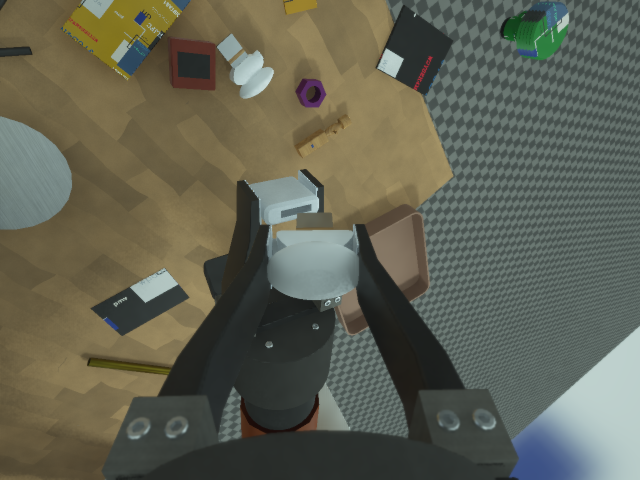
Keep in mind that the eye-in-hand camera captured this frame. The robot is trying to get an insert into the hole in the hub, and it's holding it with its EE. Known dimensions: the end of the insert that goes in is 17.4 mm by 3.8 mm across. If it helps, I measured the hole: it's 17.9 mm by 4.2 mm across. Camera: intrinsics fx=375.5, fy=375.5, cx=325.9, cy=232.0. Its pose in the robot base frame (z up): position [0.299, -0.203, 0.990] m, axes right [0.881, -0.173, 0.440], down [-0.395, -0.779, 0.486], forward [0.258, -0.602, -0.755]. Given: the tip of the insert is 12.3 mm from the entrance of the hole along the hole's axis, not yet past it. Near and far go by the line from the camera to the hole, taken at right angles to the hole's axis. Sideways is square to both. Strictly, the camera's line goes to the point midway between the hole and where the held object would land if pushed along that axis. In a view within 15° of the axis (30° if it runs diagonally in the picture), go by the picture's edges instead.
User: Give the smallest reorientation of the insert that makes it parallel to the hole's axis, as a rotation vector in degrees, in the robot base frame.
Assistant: [5, 27, 0]
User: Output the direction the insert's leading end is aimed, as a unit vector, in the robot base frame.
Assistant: [0.40, -0.08, -0.91]
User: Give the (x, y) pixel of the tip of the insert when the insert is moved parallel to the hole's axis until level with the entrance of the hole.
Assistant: (303, 205)
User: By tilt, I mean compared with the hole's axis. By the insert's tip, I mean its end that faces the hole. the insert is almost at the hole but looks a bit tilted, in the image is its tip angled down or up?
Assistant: its tip is angled up.
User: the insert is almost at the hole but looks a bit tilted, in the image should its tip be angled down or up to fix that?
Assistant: its tip should be angled down.
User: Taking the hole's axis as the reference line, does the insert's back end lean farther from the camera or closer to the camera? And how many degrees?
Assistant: 17° closer
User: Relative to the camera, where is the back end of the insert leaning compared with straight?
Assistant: Toward the camera
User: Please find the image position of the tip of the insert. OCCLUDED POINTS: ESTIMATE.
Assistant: (314, 215)
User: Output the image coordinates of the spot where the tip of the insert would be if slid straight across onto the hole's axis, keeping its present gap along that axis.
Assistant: (307, 221)
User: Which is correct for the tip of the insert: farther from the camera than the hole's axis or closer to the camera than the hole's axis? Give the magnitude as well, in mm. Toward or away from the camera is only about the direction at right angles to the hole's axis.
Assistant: 0.9 mm farther
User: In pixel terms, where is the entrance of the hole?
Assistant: (296, 210)
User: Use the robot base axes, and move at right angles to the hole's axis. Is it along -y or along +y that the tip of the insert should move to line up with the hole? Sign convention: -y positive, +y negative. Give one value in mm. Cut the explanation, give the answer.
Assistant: 1.2
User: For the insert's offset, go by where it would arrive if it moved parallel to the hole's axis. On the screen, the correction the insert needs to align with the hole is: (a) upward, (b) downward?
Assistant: (b) downward
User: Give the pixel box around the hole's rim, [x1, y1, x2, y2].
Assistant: [280, 203, 311, 218]
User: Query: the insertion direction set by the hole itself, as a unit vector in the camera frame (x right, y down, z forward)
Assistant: [-0.49, -0.47, 0.73]
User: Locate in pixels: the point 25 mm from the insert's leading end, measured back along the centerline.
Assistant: (314, 243)
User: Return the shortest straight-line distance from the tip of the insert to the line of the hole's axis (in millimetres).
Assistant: 4.7
